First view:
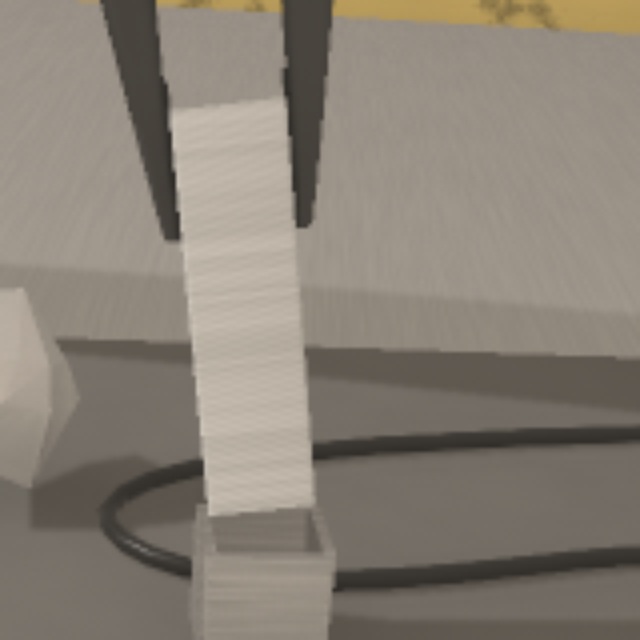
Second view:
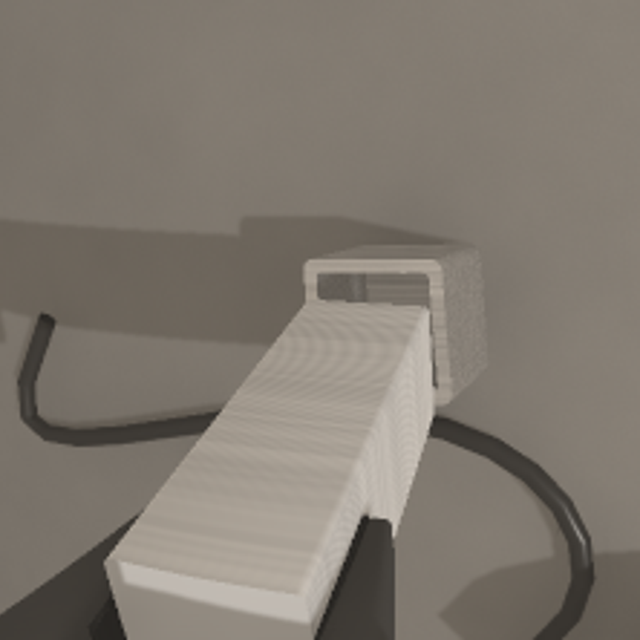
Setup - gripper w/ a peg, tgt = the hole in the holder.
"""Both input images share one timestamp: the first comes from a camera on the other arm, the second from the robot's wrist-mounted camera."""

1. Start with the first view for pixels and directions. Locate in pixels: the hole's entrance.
(264, 530)
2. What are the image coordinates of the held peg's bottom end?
(260, 499)
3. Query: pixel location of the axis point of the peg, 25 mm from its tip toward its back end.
(250, 380)
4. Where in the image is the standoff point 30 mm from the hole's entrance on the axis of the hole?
(276, 394)
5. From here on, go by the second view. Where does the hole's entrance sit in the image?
(375, 332)
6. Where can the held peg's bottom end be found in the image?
(370, 359)
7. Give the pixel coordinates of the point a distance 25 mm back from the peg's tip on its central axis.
(335, 426)
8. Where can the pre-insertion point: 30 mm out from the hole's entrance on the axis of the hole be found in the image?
(303, 368)
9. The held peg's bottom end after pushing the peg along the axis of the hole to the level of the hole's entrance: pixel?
(381, 353)
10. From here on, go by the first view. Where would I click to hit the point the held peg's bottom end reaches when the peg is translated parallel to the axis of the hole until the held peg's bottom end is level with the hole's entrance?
(258, 522)
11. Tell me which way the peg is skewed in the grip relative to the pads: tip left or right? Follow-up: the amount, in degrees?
0°
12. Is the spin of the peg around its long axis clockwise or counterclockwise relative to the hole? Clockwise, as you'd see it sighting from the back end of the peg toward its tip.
clockwise
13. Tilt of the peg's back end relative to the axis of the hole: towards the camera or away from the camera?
away
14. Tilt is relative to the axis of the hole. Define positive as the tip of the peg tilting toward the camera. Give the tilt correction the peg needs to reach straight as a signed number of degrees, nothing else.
-12
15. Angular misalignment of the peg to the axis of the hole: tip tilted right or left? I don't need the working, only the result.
right
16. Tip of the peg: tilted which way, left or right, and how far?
10° to the right
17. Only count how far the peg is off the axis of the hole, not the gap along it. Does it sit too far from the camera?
Yes.
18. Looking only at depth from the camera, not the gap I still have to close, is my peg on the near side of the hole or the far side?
It's on the far side.
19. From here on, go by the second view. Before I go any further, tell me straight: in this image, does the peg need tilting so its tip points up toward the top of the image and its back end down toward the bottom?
No
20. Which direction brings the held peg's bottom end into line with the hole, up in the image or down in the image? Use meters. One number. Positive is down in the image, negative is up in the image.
-0.0039
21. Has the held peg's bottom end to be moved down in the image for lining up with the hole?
no
